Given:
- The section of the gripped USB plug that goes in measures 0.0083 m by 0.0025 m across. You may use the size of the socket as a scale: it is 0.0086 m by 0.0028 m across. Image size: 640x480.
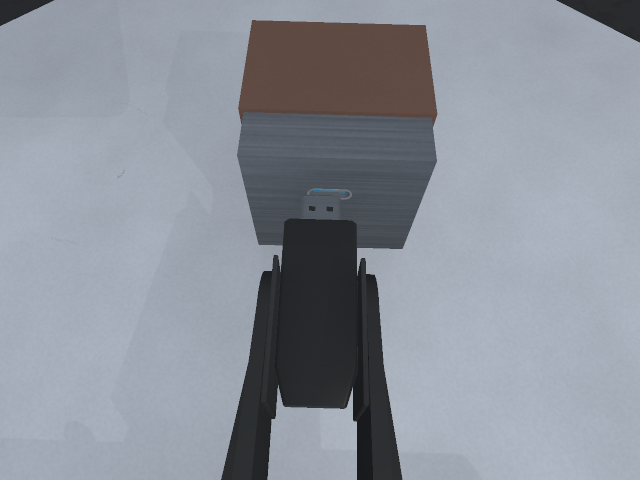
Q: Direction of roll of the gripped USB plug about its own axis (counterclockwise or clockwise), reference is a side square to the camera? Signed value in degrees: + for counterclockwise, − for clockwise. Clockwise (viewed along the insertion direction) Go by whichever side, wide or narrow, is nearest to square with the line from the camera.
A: 0.0
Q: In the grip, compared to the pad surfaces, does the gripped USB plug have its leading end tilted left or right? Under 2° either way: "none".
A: none
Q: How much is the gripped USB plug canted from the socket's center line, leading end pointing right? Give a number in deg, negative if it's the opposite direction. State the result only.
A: 0.0
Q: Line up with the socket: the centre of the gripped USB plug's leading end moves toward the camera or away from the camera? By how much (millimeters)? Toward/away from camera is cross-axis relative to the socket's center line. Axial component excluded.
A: Toward, 0.7 mm
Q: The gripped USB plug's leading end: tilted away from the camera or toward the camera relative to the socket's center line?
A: Toward
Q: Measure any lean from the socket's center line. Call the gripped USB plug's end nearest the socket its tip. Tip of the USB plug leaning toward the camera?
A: Yes
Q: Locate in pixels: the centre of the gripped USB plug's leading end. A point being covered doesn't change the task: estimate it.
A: (321,197)
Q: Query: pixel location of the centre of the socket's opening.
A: (329,194)
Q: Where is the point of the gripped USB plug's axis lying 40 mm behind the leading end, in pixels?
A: (315,396)
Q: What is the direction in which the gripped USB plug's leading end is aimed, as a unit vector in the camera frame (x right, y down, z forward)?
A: [0.03, -0.91, 0.41]
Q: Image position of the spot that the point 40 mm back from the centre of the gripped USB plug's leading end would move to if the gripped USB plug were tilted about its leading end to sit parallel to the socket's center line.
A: (314,395)
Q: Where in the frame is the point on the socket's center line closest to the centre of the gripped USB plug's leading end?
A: (329,196)
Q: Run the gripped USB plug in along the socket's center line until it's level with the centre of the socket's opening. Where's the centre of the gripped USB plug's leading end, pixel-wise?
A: (321,195)
